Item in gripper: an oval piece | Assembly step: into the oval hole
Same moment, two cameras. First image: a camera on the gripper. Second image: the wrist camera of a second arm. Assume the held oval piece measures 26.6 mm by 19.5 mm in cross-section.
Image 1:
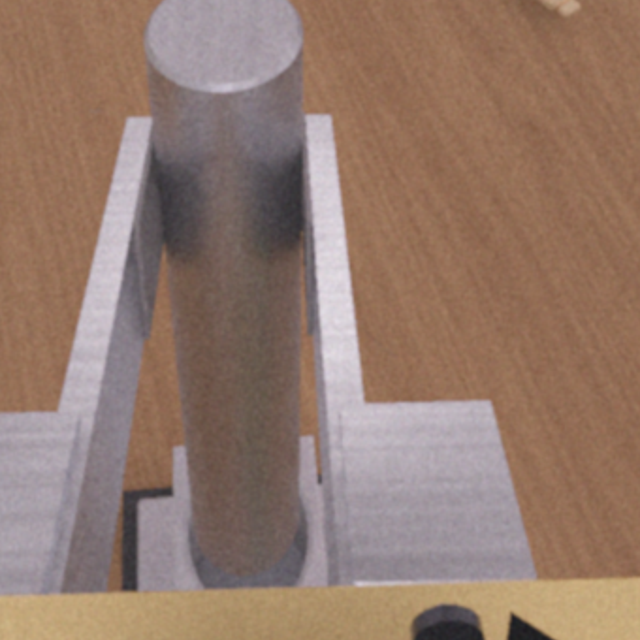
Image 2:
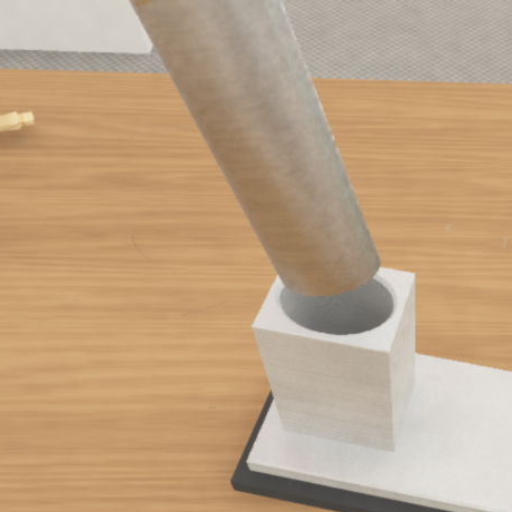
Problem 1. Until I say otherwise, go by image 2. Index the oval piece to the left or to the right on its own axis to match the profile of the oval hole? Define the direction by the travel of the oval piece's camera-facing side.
Right

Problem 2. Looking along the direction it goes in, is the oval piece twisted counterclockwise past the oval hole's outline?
No.

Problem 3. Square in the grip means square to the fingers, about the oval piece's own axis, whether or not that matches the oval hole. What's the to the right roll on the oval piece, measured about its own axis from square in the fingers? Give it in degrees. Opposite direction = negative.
0
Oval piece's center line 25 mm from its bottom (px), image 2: [290, 183]

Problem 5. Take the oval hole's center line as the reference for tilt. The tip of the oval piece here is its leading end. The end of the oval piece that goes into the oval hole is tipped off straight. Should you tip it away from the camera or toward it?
away

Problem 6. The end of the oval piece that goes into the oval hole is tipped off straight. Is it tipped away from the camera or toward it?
toward
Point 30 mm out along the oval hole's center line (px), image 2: [323, 203]
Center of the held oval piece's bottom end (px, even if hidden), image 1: [246, 510]
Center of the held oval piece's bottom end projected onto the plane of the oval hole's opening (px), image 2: [334, 297]
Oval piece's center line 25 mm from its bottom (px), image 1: [242, 423]
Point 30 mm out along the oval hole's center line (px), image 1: [242, 473]
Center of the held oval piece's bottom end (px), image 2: [330, 270]

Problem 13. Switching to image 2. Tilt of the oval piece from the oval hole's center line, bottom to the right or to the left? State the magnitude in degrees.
14° right

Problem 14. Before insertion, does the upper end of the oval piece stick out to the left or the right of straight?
left
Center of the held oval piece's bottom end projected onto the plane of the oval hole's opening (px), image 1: [247, 527]
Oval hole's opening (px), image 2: [336, 297]
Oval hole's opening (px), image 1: [248, 529]
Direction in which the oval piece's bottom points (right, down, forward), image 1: [-0.01, 0.79, 0.62]
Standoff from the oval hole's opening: 10 mm
